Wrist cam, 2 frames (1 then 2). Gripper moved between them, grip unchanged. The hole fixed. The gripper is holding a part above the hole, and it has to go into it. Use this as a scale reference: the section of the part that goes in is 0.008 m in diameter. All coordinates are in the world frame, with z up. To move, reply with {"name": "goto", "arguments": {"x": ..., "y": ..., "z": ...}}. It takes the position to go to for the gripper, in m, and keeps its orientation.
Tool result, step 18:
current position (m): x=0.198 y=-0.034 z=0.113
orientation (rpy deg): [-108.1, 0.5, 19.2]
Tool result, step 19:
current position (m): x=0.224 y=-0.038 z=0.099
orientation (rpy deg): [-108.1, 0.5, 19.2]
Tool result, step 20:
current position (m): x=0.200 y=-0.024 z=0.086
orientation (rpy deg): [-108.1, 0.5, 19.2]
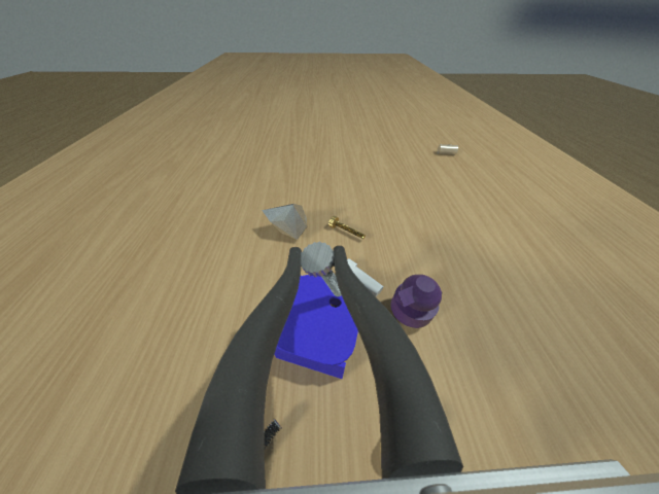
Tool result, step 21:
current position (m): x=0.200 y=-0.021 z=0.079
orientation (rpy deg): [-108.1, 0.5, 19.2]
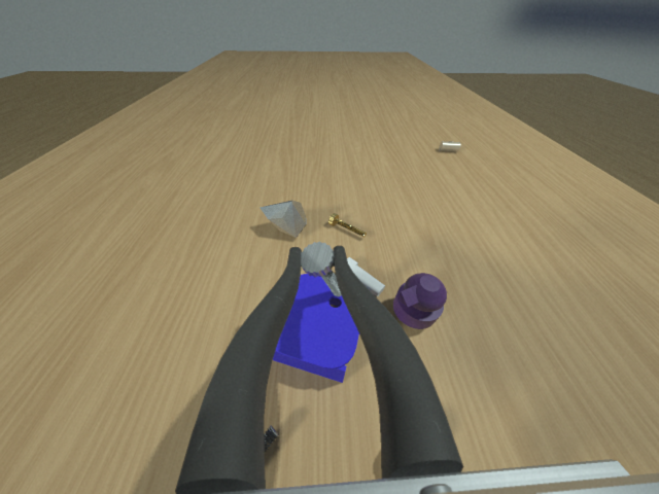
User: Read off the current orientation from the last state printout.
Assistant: [-108.1, 0.5, 19.2]
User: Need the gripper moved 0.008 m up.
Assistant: {"name": "goto", "arguments": {"x": 0.200, "y": -0.021, "z": 0.087}}
